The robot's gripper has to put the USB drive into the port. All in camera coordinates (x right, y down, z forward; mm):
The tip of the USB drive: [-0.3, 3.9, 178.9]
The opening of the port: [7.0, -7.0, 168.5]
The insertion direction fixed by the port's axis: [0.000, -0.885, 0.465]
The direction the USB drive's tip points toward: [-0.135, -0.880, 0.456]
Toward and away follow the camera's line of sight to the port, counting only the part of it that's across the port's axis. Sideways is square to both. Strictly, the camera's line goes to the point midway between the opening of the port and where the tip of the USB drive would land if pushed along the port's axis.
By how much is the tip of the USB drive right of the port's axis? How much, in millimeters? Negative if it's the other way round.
-8
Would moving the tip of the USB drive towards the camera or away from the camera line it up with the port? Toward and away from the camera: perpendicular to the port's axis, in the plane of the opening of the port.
towards
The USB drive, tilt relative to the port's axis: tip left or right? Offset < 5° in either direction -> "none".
left
